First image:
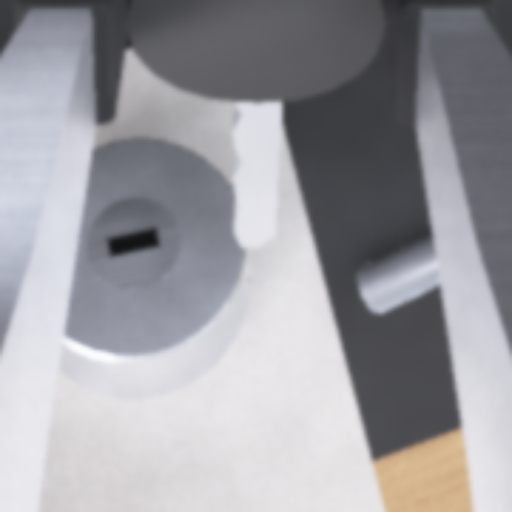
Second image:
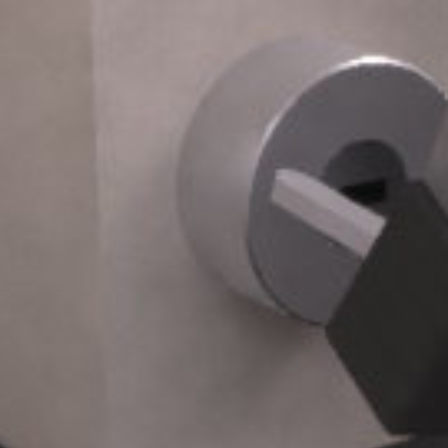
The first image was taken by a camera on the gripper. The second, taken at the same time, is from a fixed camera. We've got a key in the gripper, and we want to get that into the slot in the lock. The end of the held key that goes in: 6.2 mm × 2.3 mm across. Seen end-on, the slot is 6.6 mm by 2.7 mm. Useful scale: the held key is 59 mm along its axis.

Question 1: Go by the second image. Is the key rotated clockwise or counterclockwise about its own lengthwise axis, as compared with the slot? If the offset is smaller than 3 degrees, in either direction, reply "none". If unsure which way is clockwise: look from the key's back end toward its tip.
clockwise
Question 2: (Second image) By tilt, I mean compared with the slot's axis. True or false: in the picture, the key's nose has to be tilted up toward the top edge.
False
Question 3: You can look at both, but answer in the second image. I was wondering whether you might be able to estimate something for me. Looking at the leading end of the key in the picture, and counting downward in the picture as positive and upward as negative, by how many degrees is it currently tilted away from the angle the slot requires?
-5.7°
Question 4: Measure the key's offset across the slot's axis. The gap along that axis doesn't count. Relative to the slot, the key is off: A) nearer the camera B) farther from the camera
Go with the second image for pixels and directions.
A
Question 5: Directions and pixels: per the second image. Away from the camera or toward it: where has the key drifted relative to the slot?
Toward it
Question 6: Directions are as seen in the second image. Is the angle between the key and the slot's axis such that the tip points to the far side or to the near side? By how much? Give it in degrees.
far side, 0.1 degrees
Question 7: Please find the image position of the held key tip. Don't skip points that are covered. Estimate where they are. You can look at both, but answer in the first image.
x=249, y=239
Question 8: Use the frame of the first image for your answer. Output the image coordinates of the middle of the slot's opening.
x=133, y=242
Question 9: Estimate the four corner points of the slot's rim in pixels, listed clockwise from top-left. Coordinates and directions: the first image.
x=106, y=238, x=156, y=227, x=160, y=246, x=110, y=258
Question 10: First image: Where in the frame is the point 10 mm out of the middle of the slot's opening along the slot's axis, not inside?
x=128, y=207
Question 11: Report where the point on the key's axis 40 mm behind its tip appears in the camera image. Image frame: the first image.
x=255, y=43
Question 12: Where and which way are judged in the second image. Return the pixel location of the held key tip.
x=283, y=180
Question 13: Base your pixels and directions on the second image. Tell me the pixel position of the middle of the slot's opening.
x=361, y=194
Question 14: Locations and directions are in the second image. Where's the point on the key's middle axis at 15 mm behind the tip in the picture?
x=364, y=229
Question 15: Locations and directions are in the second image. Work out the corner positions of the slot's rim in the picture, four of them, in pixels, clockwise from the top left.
x=336, y=188, x=386, y=177, x=386, y=200, x=336, y=212
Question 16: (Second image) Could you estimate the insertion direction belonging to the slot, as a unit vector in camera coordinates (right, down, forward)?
[-0.64, -0.20, 0.74]
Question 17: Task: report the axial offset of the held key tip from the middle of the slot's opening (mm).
6.1 mm
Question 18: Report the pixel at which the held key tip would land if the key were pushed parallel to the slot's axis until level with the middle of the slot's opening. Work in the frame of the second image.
x=249, y=167
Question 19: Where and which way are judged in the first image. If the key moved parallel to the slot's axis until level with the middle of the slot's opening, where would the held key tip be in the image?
x=250, y=260
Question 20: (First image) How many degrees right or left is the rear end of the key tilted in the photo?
2.2° right.
